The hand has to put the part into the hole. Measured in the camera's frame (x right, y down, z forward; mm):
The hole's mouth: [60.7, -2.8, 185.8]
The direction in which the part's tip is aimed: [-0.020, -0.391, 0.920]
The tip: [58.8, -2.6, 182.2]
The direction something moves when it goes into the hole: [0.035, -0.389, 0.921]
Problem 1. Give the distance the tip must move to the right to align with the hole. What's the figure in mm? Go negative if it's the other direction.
2

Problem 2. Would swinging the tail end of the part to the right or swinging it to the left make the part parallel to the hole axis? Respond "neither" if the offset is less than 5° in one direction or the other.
neither

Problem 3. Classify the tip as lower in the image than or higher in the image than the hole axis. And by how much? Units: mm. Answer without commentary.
1 mm higher
